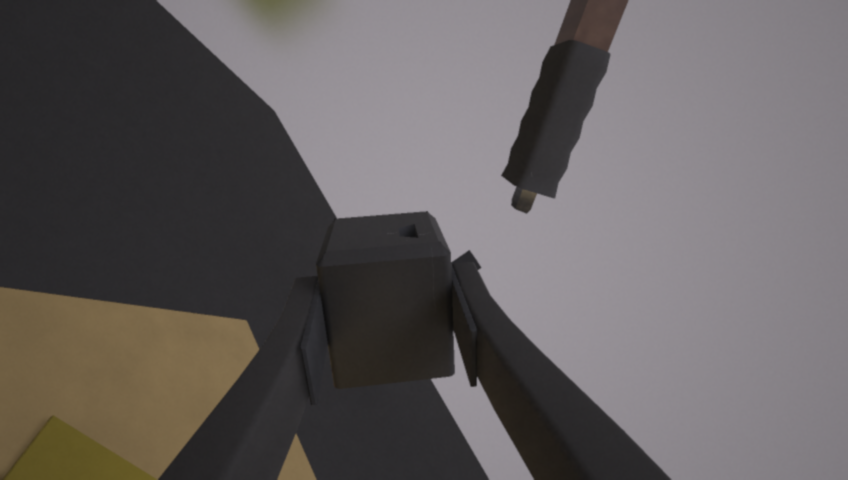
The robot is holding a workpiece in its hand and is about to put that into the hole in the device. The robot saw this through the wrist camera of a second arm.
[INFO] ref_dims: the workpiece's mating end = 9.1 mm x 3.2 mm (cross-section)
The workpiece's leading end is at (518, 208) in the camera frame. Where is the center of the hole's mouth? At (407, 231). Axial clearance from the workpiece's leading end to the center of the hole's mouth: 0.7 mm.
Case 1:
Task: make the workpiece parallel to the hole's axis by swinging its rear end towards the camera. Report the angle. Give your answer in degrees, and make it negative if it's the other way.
+4
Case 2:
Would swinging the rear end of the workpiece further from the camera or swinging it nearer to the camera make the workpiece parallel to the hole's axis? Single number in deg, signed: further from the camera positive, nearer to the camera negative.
-4
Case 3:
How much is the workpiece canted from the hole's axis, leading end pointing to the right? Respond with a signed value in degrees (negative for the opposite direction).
-20
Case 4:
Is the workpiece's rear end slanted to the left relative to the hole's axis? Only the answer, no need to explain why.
No
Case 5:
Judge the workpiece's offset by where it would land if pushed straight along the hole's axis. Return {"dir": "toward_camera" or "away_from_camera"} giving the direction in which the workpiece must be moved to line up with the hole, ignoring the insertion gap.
{"dir": "toward_camera"}
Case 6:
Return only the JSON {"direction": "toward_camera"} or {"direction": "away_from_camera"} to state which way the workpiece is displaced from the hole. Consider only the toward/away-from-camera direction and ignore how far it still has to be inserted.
{"direction": "away_from_camera"}
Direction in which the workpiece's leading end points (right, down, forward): [-0.30, 0.91, 0.28]
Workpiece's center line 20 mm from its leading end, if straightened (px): (519, 128)
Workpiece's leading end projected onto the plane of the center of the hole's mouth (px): (517, 211)
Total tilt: 20 degrees
